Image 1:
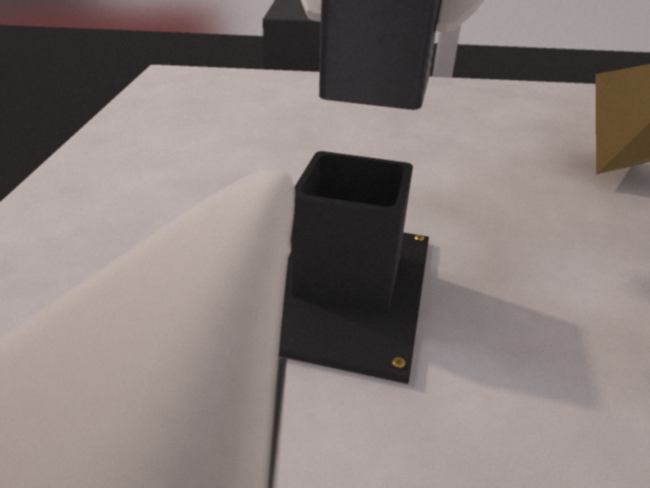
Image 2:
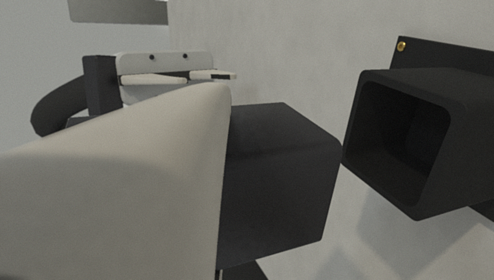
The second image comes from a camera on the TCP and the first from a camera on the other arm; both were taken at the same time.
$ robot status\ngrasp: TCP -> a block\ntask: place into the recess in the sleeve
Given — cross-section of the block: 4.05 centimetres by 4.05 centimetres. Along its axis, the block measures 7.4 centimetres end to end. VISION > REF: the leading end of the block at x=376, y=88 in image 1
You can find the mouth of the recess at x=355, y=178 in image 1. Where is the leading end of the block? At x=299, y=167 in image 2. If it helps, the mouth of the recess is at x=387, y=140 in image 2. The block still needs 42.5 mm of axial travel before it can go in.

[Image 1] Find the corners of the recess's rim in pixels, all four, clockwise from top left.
x=321, y=153, x=405, y=165, x=394, y=208, x=298, y=193
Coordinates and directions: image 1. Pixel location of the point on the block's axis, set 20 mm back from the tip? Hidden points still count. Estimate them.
x=380, y=38
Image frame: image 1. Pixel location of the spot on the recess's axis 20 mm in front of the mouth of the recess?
x=358, y=138
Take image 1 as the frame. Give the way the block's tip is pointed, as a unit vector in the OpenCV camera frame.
[-0.03, 0.81, 0.58]
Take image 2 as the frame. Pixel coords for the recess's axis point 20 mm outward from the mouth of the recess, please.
x=349, y=146
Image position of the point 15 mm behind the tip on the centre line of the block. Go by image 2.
x=263, y=173
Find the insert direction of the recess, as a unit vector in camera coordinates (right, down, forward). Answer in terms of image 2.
[0.92, -0.11, 0.37]
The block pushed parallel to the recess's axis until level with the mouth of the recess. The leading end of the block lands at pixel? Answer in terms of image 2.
x=383, y=153
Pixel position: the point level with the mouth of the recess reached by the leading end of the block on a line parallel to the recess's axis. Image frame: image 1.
x=367, y=180
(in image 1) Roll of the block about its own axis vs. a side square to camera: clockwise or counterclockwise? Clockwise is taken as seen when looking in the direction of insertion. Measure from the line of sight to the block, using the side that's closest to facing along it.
Clockwise
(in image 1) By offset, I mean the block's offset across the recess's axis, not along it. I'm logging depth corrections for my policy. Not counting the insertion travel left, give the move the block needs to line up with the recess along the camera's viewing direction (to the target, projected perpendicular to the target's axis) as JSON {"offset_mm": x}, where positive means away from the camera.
{"offset_mm": 0.8}
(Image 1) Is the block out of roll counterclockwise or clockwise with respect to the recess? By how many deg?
0°
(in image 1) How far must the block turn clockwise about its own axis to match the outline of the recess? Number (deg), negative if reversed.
0
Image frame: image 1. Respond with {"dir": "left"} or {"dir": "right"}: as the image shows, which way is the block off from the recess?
{"dir": "right"}
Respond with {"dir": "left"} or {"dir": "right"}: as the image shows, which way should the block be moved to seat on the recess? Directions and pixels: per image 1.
{"dir": "left"}
